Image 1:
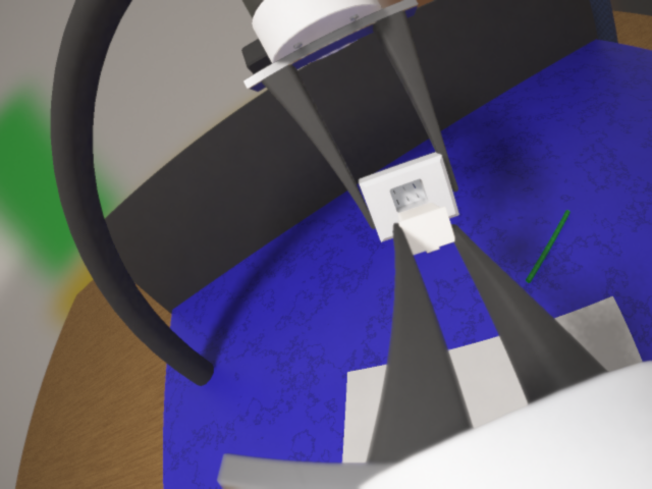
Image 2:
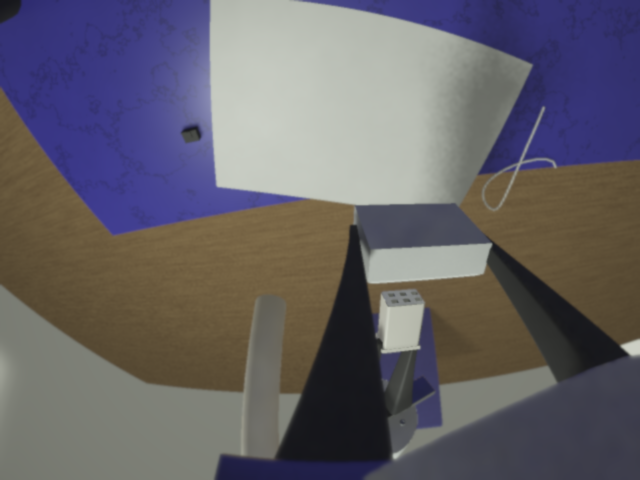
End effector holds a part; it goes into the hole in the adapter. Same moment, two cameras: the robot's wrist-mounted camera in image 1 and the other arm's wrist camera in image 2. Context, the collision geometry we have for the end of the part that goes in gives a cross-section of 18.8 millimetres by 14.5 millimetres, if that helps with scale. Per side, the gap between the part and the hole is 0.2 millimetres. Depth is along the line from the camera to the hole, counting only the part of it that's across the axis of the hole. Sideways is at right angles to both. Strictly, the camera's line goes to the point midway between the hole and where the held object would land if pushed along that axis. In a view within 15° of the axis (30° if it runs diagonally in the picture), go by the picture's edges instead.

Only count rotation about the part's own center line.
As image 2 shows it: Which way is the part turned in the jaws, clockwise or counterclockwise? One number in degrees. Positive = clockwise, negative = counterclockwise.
+21

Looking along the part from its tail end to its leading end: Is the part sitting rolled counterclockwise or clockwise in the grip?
counterclockwise
